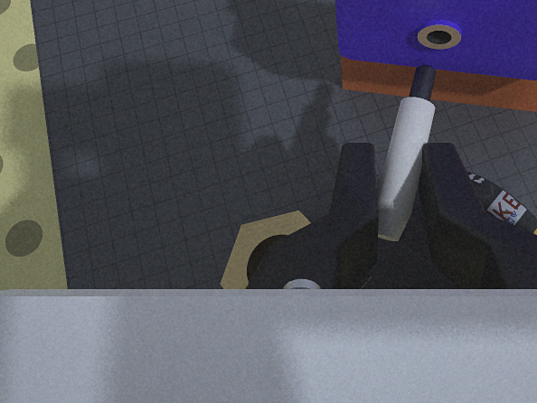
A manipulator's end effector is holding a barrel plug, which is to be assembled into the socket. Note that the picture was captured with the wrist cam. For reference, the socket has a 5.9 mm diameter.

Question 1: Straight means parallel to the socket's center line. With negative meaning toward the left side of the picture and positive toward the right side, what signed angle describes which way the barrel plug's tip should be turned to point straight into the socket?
-7.5°

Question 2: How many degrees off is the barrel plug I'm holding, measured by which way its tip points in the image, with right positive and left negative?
7.5°

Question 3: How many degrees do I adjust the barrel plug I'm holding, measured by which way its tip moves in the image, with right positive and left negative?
-7.5°

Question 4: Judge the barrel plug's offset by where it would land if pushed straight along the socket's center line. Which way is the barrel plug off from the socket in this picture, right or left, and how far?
Left, 2.4 mm

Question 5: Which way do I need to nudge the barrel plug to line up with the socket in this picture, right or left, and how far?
Right, 2.4 mm

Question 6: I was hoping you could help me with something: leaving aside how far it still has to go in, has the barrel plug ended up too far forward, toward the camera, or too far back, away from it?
back
